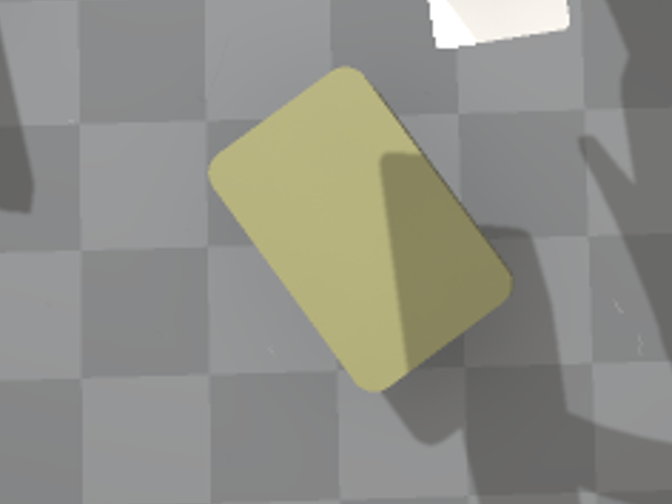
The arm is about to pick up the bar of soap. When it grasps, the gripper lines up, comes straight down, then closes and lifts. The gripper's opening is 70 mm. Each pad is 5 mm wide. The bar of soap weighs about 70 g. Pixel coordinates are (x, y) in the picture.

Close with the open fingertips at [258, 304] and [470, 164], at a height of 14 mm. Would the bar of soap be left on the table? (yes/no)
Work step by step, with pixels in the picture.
Way in: clear.
The fingers overlap it by 9 mm from their tips.
Width at the pads: 49 mm
Once gripped, the pads press on it head-on.
Weight: about 70 g
Center of mass: [368, 229], 2 mm horizontally from the middle of where it's gripped
The pads can hold that.
Answer: no
